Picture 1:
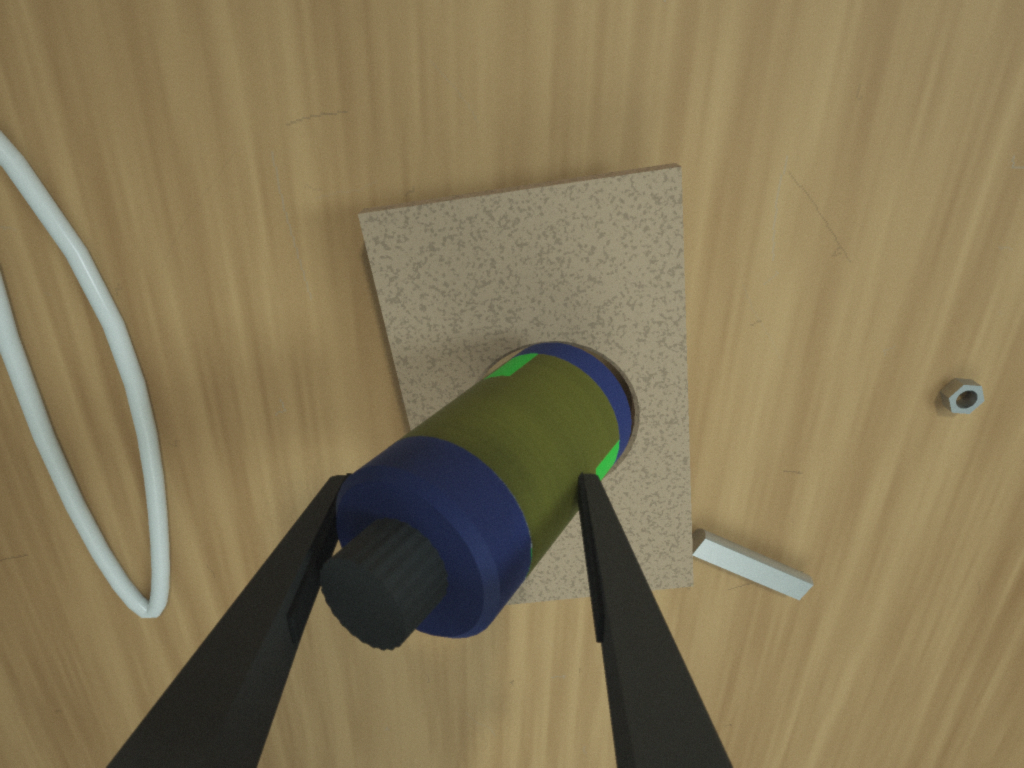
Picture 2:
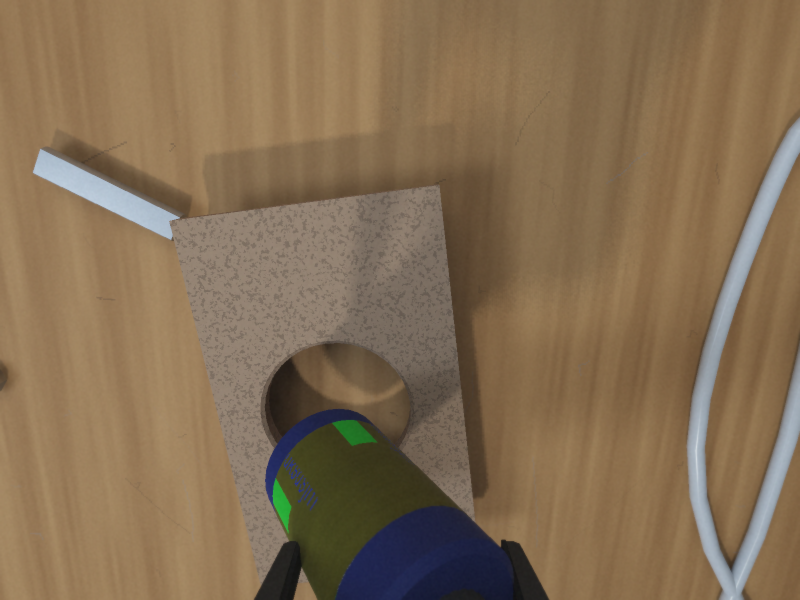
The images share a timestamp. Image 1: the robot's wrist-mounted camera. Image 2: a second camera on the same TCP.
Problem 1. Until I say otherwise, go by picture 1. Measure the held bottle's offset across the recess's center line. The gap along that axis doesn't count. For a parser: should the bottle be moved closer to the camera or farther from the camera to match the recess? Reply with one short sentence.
It should be moved farther from the camera.

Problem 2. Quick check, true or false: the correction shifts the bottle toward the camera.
False

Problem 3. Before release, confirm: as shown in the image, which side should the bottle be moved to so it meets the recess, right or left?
Left

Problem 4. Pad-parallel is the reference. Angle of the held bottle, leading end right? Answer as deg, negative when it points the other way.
29
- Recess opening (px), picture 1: (552, 421)
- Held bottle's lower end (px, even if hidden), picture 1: (565, 407)
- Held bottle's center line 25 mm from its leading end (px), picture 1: (518, 452)
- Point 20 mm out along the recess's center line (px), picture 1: (555, 460)
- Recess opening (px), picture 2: (337, 413)
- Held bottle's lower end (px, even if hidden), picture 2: (324, 463)
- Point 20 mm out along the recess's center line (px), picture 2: (328, 446)
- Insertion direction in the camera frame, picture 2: [0.00, -0.27, 0.96]
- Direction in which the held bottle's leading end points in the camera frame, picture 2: [-0.49, -0.23, 0.84]
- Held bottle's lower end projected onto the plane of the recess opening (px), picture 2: (329, 443)
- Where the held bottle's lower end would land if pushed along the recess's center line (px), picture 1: (563, 387)
